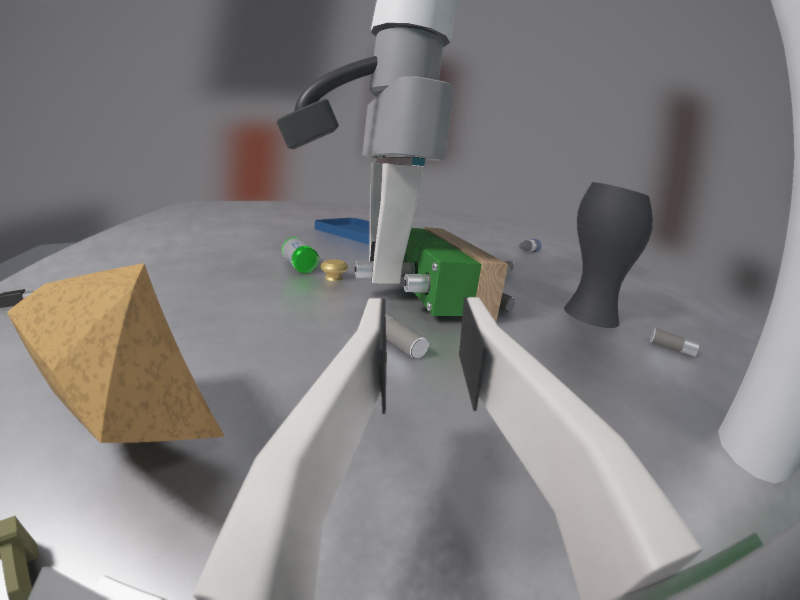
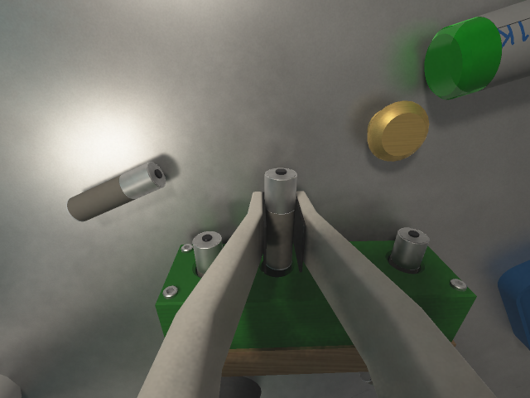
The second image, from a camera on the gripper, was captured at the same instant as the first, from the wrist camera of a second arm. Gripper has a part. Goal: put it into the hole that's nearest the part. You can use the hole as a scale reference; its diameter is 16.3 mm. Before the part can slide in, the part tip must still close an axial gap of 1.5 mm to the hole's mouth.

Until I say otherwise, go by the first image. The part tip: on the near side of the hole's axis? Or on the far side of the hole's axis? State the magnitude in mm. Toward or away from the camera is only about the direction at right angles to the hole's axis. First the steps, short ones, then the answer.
The first image: tip at (412, 270), hole at (414, 270)
The second image: tip at (278, 261), hole at (276, 264)
Let g be the gap along the axis, d the offset away from the first image's camera, and s the offset downward in the first image
s ≈ 0.2 mm
In the first image it looks 1.7 mm out along the axis: 0.96 g + 0.29 d = 1.7
In the second image it looks 0.9 mm across the axis (right is positive): 0.93 d - 0.37 s = 0.9
Solving: g = 1.5 mm, d = 1.0 mm
Answer: Far side, 1.0 mm
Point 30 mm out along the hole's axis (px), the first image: (381, 269)
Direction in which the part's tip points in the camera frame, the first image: [0.96, 0.00, 0.27]
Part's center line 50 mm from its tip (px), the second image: (281, 173)
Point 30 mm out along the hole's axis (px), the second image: (277, 215)
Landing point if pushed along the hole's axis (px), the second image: (278, 263)
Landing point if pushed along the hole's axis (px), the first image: (414, 271)
